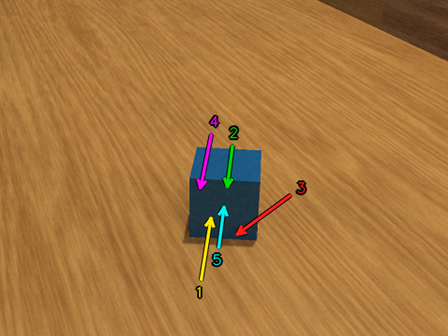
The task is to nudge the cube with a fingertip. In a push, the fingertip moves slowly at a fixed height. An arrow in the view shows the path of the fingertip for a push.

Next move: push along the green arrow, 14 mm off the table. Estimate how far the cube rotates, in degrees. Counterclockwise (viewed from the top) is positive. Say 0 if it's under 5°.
0
